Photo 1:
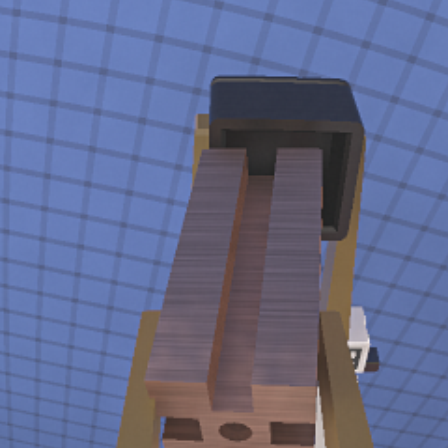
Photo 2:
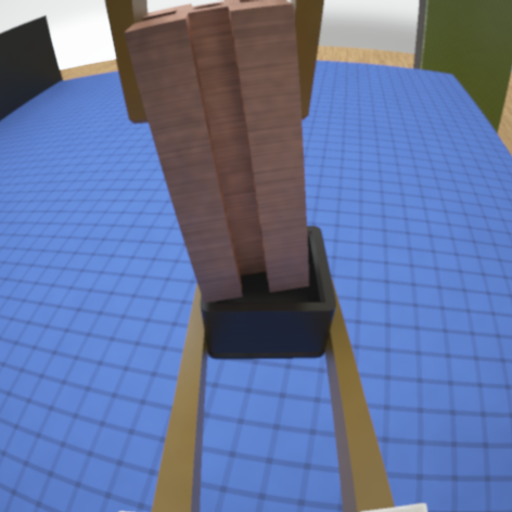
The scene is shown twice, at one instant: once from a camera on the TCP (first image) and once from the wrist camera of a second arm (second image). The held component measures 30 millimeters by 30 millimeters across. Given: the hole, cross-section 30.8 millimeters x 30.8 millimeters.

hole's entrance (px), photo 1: (283, 183)
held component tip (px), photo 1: (264, 196)
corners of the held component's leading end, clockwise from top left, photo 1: (202, 148), (322, 148), (321, 240), (213, 238)
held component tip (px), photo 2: (250, 258)
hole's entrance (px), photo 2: (266, 263)
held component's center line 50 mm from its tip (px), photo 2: (224, 103)
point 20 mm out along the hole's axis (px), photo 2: (268, 211)
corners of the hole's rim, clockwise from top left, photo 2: (220, 233), (309, 233), (321, 299), (215, 300)
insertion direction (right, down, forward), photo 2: [-0.01, 0.68, 0.74]
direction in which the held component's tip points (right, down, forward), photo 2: [0.11, 0.66, 0.74]
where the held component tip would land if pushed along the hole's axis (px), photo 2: (250, 266)
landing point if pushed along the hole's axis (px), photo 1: (264, 188)

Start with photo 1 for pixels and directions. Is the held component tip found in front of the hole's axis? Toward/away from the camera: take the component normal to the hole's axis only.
no

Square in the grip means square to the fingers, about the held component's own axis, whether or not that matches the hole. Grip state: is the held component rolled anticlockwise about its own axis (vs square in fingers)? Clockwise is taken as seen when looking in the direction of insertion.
yes

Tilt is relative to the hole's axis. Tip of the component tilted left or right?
Right

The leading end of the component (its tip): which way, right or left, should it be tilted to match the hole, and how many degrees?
Left, 7°

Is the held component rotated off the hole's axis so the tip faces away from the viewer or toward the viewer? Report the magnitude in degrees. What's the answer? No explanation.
0°

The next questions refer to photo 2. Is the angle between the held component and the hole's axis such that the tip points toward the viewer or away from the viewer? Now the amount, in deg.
away, 1°

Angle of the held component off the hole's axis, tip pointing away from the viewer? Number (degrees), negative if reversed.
1
